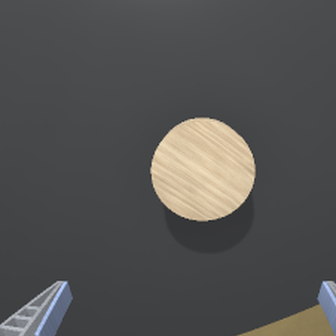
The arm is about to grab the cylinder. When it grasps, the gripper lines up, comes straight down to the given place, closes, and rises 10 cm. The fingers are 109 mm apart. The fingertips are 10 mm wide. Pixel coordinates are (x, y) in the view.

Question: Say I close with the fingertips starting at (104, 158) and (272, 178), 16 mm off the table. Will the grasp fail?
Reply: No
